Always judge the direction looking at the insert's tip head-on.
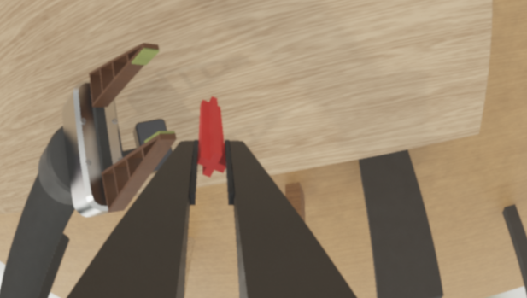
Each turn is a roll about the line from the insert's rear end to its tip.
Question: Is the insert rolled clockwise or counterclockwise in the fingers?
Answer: Counterclockwise
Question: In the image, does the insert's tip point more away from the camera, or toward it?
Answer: Away
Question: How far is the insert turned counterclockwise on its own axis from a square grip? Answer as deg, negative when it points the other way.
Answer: 24
